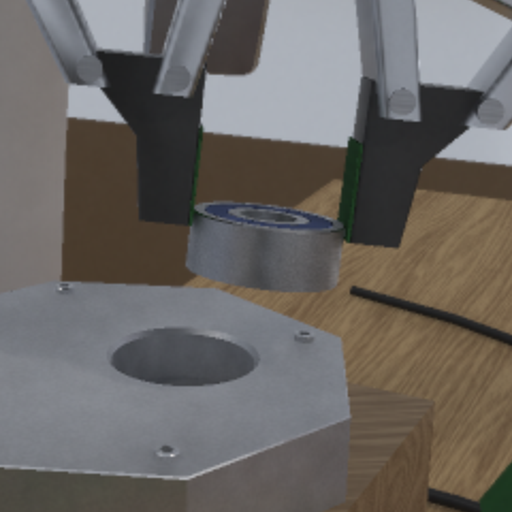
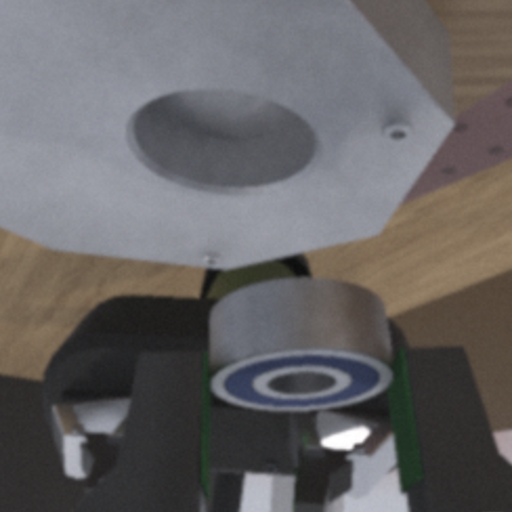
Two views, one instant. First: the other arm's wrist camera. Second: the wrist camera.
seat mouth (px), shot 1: (182, 355)
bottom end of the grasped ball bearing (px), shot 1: (261, 273)
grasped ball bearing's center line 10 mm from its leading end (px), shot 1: (267, 219)
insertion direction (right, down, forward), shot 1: [0.00, 0.96, 0.27]
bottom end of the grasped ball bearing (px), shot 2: (297, 317)
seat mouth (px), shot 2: (224, 148)
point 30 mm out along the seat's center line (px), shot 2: (202, 340)
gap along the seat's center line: 22 mm
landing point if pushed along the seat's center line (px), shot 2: (304, 196)
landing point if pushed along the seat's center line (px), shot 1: (256, 383)
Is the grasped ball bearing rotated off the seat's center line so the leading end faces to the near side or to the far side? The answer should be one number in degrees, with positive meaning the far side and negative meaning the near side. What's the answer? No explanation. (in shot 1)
-6.7
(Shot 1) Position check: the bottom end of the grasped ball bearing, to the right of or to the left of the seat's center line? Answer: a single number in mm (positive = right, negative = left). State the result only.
14
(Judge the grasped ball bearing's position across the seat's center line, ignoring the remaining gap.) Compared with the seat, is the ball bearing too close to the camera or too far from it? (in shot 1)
Too close
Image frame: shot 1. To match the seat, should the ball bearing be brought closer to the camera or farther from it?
Farther
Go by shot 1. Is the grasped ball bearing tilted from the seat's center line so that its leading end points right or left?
left
